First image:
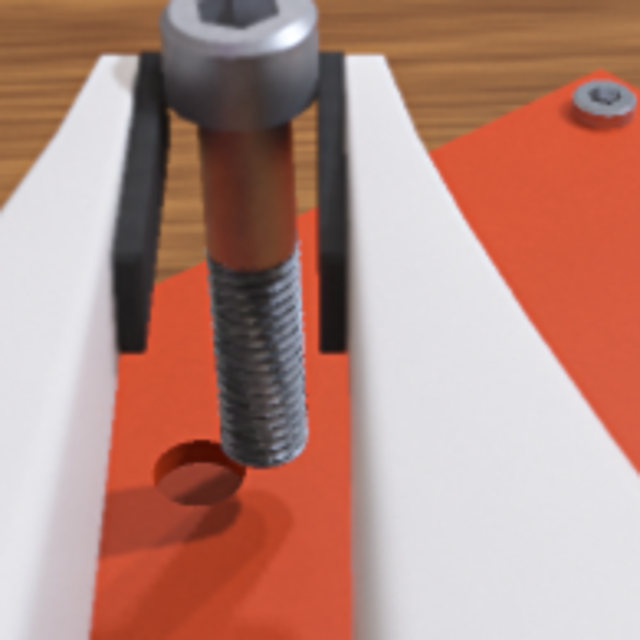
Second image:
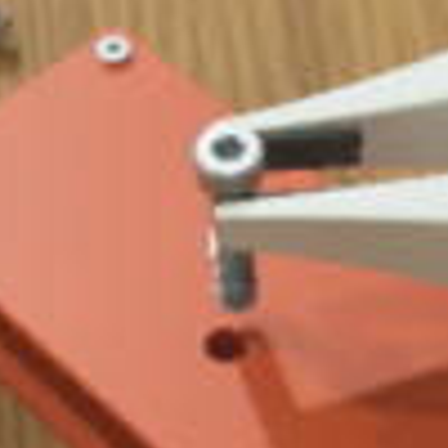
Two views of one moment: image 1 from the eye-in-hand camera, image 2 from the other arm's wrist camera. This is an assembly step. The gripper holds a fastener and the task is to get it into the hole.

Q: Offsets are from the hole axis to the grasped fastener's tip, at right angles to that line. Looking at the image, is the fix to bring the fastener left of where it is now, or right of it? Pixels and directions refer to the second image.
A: The fix is to bring it left.
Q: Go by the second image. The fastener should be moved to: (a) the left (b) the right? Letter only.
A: a
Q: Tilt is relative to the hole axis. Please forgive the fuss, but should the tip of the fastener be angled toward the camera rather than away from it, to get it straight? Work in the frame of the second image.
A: Yes
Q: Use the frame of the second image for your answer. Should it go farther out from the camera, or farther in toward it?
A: Farther in toward the camera, 4.7 mm.
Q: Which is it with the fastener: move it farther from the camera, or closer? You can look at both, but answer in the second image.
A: Move it closer to the camera, 4.7 mm.
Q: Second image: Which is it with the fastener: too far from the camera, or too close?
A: Too far from the camera, 4.7 mm.
